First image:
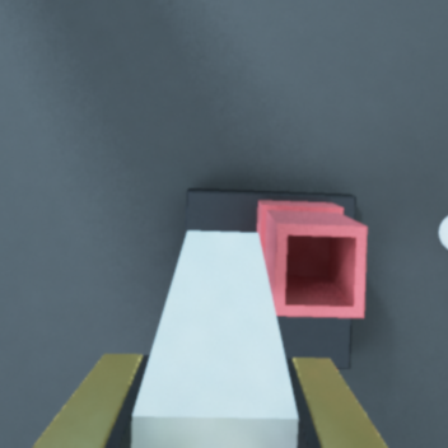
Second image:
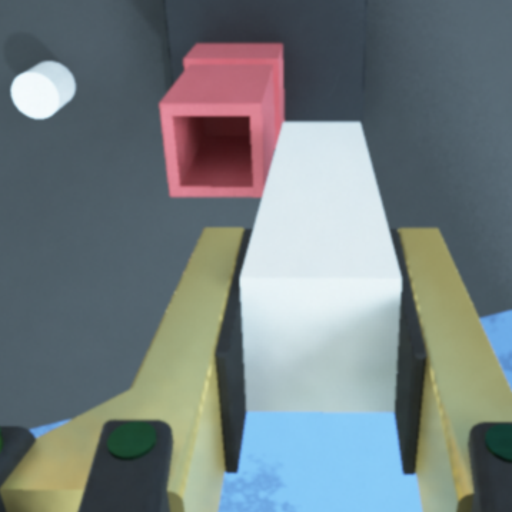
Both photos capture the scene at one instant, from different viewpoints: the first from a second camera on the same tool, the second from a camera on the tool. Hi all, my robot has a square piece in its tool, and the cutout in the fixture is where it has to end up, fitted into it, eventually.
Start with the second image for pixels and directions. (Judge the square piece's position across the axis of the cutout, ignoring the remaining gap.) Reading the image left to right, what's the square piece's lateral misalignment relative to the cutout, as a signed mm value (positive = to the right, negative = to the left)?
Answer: +31.7 mm
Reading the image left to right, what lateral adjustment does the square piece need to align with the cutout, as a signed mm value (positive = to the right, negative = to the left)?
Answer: -31.7 mm
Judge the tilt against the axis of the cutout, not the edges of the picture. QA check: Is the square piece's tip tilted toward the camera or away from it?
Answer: The tip is tilted 6.1° away from the camera.
